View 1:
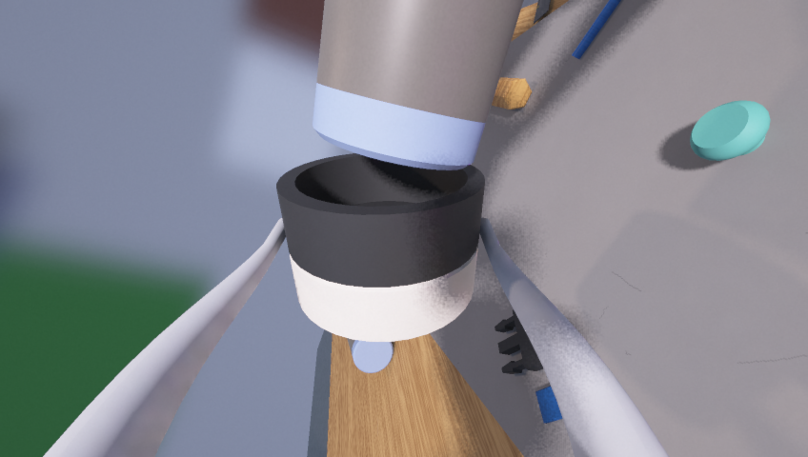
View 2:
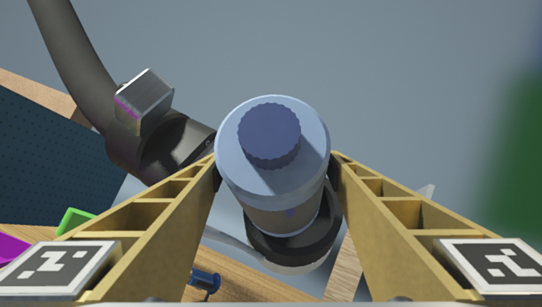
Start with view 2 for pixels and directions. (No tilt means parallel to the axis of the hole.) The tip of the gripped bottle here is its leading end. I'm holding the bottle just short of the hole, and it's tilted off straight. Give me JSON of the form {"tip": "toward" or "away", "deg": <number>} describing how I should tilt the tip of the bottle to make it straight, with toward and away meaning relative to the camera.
{"tip": "toward", "deg": 13}
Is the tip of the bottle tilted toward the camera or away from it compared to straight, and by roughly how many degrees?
Away from the camera, 13°
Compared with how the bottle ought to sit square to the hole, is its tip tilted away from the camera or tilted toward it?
Away from the camera
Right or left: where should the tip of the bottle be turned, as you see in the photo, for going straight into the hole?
left
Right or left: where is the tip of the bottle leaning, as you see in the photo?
right
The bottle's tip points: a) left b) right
b
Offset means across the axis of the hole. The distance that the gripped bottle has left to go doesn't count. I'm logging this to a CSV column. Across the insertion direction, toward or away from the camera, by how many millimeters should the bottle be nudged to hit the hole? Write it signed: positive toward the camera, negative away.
-1.1
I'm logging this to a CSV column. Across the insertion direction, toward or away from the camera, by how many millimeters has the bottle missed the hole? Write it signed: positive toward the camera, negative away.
1.1
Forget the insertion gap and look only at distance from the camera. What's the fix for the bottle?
Move it away from the camera.
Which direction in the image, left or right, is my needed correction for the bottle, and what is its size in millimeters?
Right, 7.9 mm
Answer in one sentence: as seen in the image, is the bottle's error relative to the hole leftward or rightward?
Its error is leftward.
